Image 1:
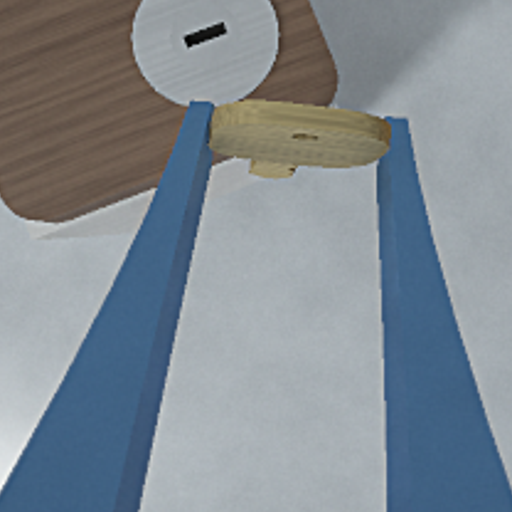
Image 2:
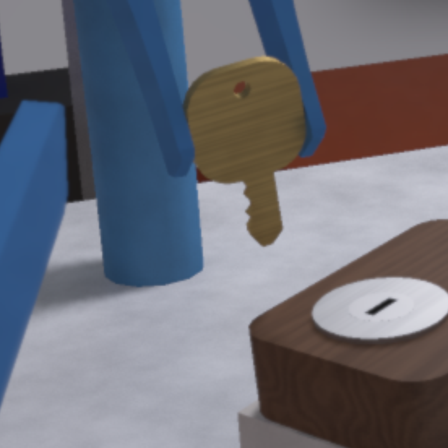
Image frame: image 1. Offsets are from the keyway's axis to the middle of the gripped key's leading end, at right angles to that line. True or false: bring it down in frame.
False

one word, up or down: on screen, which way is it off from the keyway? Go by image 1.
down

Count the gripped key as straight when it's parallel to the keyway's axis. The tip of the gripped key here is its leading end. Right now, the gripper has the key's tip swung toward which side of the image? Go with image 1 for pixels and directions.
Left

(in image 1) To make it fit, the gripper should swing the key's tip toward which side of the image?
Right

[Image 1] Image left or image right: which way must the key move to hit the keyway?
Image left

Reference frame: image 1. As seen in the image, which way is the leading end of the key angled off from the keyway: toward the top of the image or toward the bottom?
bottom

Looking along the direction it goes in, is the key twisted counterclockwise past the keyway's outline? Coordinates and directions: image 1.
No.

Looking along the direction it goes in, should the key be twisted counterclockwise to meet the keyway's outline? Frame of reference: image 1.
Yes.

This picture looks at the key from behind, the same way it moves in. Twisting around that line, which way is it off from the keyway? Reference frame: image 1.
Clockwise.
